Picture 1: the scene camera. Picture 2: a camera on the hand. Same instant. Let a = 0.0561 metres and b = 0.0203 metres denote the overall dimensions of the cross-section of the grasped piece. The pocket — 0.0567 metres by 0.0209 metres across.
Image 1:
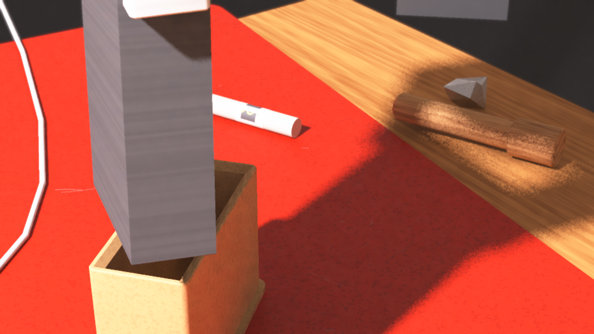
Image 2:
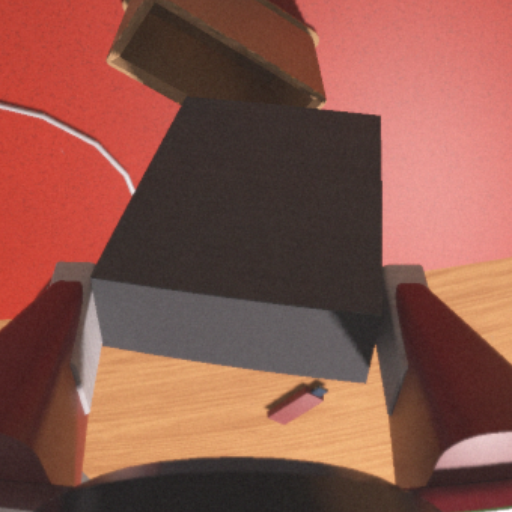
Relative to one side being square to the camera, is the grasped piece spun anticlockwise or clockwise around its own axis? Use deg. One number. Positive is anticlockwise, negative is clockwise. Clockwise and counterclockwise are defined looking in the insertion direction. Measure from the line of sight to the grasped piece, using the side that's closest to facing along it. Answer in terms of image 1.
11

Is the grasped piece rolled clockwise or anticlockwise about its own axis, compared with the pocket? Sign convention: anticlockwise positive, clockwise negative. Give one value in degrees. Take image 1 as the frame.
34

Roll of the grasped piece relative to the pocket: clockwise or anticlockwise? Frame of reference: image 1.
anticlockwise

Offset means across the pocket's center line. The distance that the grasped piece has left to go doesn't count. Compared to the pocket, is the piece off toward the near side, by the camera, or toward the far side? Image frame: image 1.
Toward the near side, 20.5 mm.

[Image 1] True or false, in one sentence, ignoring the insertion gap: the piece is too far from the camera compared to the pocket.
False, it is not too far from the camera.

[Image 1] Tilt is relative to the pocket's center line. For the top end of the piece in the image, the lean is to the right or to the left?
right

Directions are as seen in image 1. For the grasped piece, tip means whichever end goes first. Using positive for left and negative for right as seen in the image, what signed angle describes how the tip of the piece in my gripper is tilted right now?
2°

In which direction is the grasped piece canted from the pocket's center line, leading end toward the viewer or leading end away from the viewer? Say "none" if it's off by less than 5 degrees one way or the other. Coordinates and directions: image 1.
toward

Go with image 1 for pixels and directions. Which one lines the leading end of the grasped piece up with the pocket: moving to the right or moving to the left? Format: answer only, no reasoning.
right

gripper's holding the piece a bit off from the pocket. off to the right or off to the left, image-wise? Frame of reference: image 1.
to the left
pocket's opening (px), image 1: (179, 212)
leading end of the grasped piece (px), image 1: (150, 216)
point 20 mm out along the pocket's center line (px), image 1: (175, 150)
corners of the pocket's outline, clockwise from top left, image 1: (179, 159), (244, 168), (178, 275), (103, 263)
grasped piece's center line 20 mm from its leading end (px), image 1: (146, 143)
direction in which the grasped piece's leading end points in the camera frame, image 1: [0.00, 0.94, 0.34]
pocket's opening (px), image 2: (217, 80)
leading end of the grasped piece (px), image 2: (280, 135)
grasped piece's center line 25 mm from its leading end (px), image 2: (269, 182)
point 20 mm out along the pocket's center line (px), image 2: (215, 115)
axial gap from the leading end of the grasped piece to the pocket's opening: 12.4 mm
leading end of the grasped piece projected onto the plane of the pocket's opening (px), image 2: (278, 113)
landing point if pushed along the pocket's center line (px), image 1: (153, 256)
